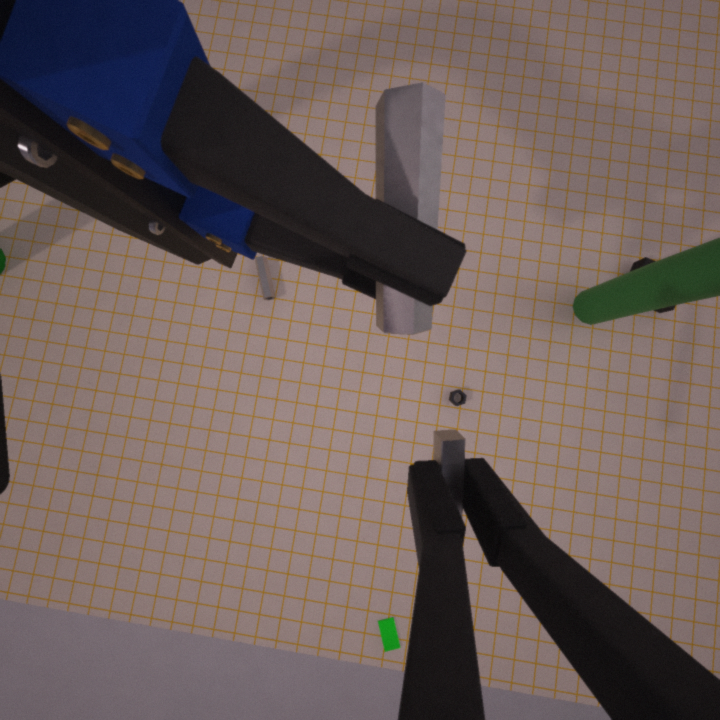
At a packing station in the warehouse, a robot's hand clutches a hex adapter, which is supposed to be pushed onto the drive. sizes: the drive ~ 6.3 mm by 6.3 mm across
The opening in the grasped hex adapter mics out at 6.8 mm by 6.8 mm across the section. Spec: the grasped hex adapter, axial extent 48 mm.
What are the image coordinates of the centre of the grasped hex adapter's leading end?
(403, 328)

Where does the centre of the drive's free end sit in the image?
(449, 434)

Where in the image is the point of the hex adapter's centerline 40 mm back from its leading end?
(408, 144)

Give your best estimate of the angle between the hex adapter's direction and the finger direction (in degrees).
64 deg

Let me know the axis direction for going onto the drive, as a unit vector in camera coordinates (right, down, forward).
[0.03, 0.98, 0.18]

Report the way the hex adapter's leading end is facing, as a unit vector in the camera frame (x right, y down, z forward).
[0.02, 0.94, 0.34]

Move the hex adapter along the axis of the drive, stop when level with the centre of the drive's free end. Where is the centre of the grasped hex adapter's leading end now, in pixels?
(403, 430)

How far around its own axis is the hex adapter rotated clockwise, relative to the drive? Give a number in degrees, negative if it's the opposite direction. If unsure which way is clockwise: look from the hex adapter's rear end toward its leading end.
-5

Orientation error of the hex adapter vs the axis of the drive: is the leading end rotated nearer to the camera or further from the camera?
Further

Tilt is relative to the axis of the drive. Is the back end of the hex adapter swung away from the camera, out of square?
No

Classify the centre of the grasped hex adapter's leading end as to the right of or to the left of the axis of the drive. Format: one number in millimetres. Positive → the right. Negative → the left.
-12
